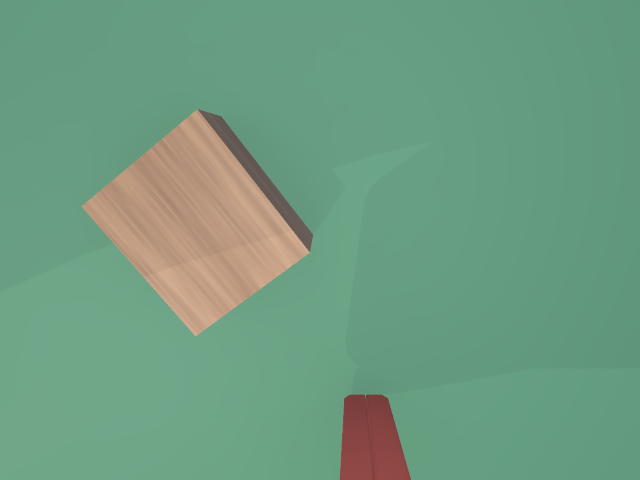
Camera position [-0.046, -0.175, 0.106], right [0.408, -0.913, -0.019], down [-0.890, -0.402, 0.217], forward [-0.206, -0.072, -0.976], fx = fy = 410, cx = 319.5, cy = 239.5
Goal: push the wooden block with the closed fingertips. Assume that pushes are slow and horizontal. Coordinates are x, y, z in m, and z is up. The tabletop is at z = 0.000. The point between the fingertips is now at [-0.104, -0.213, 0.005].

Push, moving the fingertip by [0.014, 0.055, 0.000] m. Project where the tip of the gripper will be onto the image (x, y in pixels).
[199, 278]

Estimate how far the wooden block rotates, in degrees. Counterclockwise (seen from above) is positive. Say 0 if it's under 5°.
-25

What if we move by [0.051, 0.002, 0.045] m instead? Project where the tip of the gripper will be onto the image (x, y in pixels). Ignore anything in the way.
[531, 301]

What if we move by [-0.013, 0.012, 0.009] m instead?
[305, 442]
